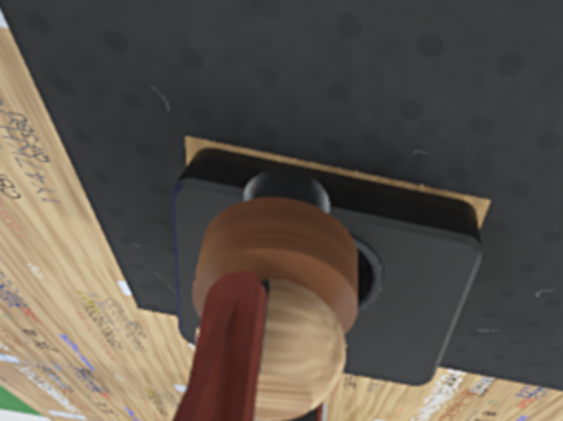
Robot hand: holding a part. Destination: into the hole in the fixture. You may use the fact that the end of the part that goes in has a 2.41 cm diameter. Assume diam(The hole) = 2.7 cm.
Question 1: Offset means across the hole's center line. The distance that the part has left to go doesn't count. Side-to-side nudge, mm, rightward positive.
19 mm

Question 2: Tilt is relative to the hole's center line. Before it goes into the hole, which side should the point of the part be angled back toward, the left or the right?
It should be angled back toward the right.

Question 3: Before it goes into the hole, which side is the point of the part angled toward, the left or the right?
It's angled toward the left.

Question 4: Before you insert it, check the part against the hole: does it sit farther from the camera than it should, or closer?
Closer

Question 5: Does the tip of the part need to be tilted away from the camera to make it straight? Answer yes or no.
yes

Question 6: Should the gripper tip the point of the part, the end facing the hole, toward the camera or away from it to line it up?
Away from it

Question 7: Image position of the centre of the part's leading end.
[286, 202]

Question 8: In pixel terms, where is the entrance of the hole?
[331, 278]

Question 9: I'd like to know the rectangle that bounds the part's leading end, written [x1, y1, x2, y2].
[246, 168, 327, 232]

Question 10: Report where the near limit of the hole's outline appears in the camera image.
[342, 243]

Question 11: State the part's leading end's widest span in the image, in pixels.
81 px

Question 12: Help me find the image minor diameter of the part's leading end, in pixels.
63 px

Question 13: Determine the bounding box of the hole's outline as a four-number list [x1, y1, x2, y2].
[290, 241, 373, 310]

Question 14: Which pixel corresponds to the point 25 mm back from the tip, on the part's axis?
[280, 267]

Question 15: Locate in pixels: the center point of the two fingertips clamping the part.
[273, 332]

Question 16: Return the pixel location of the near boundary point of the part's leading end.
[294, 169]

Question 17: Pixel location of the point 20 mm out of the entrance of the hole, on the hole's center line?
[324, 317]

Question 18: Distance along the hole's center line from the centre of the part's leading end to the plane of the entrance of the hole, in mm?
3 mm

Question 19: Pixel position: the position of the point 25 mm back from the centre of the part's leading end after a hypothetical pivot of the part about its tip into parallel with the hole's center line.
[270, 250]

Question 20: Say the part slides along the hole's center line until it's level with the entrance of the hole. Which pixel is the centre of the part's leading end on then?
[288, 196]

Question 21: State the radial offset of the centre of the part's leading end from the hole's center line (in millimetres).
30 mm
